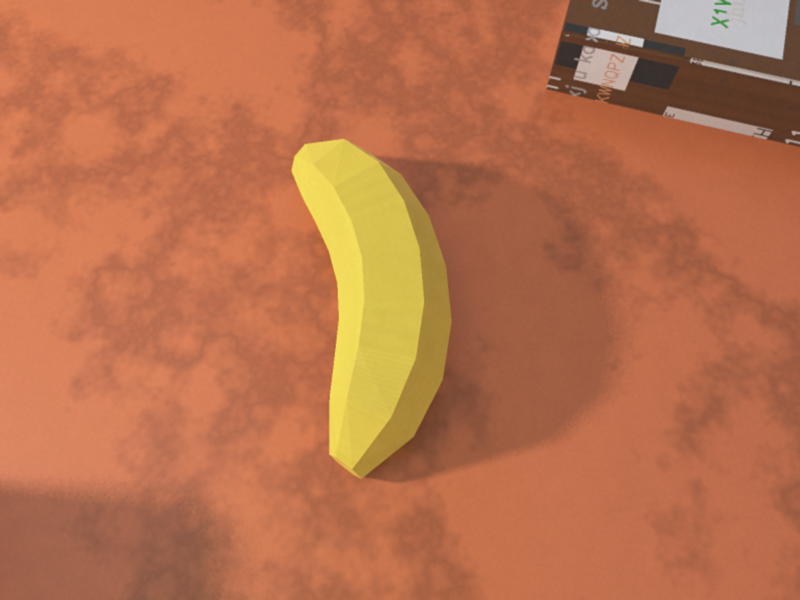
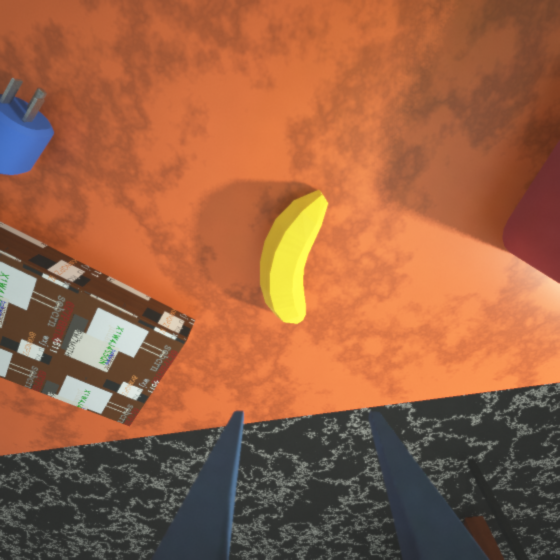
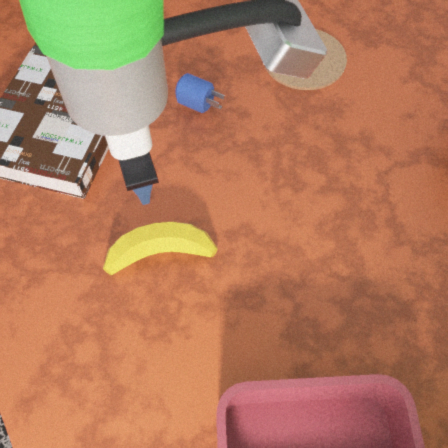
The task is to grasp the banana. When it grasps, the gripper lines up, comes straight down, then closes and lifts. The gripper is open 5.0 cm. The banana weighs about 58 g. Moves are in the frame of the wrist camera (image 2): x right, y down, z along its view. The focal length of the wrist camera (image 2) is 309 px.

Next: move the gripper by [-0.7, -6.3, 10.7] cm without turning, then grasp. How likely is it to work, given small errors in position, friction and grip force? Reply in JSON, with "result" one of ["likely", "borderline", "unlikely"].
{"result": "borderline"}

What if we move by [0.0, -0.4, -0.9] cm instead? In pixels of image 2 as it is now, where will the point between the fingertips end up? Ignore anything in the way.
[307, 412]

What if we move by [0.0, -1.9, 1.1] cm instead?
[304, 358]

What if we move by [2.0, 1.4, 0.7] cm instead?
[350, 440]

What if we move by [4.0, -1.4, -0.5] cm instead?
[412, 384]
